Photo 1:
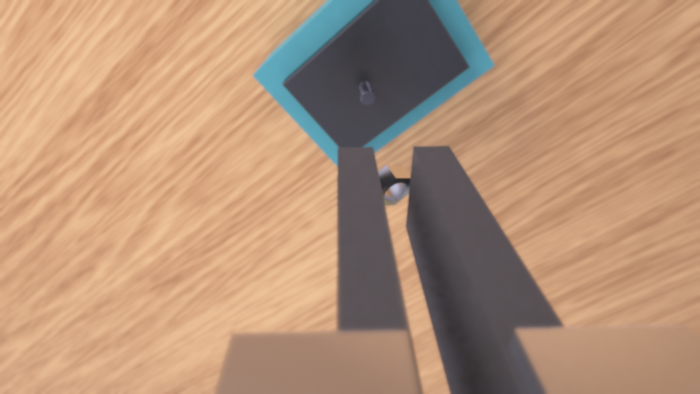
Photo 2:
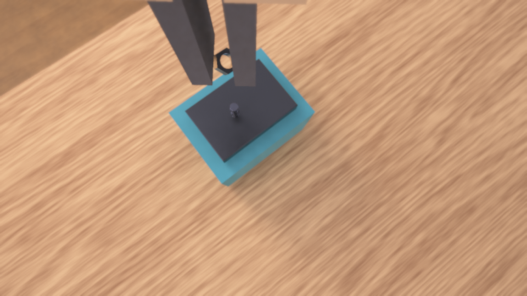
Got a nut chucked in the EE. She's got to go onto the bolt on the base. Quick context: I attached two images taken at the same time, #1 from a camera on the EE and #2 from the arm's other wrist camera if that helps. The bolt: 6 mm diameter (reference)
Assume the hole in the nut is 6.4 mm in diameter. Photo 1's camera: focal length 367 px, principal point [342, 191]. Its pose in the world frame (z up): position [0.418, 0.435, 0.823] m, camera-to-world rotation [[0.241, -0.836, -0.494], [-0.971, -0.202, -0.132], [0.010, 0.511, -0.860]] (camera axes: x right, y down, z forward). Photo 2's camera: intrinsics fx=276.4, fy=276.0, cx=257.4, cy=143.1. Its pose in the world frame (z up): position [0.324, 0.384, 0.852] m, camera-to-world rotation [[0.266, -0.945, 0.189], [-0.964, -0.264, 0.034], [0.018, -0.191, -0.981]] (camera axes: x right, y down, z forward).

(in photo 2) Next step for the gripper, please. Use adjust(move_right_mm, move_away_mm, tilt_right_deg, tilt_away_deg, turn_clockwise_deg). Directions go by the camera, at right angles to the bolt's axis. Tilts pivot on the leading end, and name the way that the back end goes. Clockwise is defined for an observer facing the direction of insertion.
adjust(0.3, 1.6, -19, 23, 0)
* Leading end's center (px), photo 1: [385, 178]
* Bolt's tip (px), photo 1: [367, 98]
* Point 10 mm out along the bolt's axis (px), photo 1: [369, 106]
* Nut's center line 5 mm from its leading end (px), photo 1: [395, 191]
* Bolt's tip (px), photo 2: [233, 106]
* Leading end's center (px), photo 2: [223, 62]
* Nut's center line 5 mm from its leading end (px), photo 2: [227, 60]
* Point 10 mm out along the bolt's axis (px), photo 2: [232, 101]
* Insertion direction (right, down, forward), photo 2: [-0.02, 0.19, 0.98]
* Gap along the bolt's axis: 65.6 mm
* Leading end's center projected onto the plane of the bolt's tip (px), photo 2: [233, 109]
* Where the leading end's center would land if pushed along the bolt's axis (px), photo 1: [368, 102]
